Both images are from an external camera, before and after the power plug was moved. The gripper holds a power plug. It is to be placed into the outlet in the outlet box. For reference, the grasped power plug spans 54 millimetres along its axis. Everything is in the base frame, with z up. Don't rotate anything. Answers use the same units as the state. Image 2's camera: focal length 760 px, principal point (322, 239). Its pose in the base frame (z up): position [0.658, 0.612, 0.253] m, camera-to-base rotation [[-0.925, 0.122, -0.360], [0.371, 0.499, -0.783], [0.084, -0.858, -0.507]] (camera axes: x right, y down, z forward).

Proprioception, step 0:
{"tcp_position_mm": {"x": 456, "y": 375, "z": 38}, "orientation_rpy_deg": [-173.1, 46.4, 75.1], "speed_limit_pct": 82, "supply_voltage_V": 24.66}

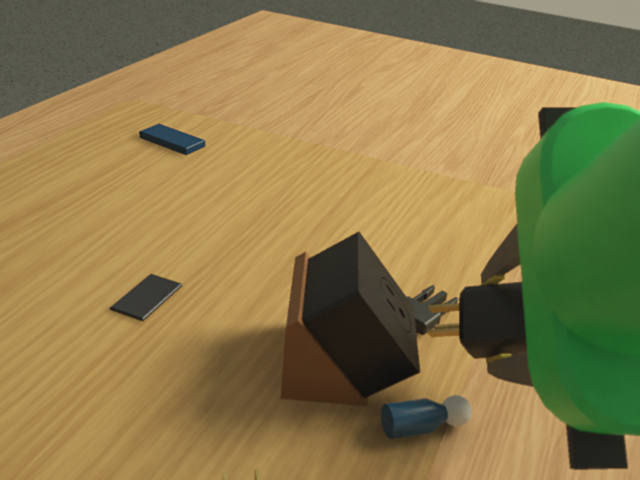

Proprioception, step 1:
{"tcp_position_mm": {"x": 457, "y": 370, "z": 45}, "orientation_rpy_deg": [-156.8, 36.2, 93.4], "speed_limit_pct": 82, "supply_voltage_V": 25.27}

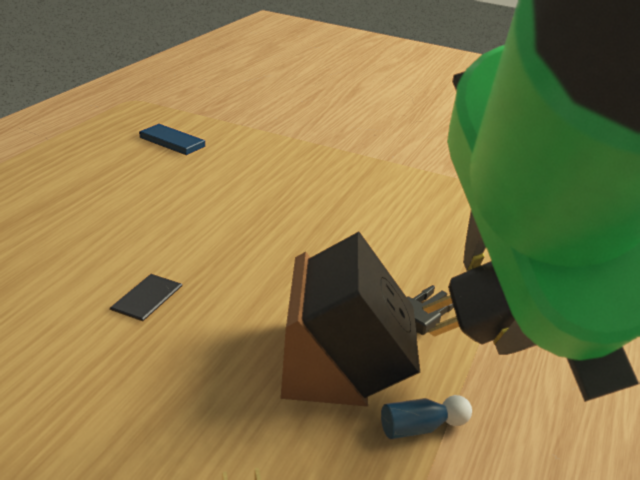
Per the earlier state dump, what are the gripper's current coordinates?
{"x": 457, "y": 370, "z": 45}
